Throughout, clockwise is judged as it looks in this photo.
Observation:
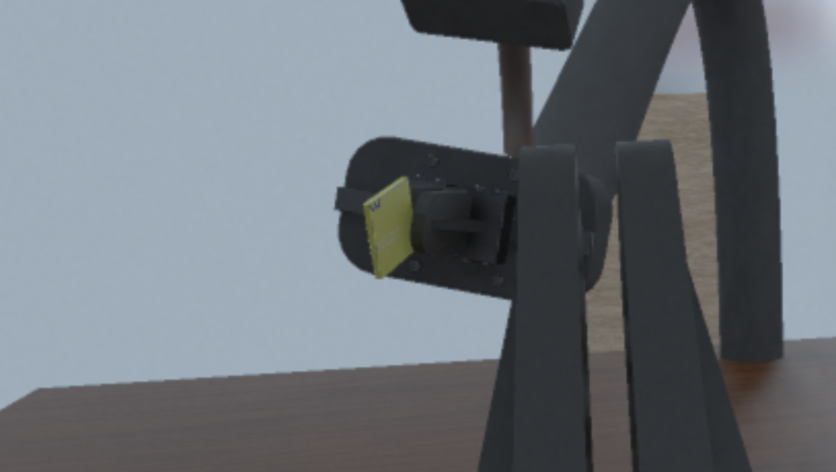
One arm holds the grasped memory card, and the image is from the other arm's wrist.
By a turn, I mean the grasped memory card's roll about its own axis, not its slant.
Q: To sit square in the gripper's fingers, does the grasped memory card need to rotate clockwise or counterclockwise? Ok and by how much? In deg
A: clockwise, 12°

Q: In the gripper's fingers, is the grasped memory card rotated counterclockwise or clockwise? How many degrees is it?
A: counterclockwise, 12°
